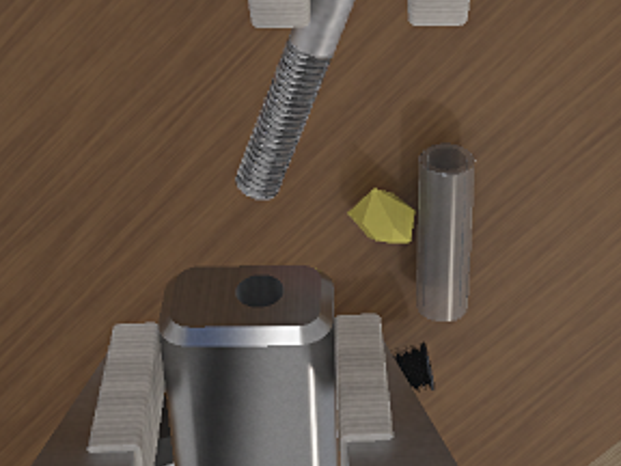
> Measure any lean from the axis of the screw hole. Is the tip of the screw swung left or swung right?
It's swung left.
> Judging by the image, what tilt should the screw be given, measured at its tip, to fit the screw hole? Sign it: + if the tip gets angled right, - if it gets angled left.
20°
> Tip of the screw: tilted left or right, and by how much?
Left by 20°
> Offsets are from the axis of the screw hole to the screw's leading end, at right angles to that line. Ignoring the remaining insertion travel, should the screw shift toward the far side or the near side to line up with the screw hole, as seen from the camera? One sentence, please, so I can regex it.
It should shift toward the far side.
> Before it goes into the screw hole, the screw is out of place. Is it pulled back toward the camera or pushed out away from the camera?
Pulled back
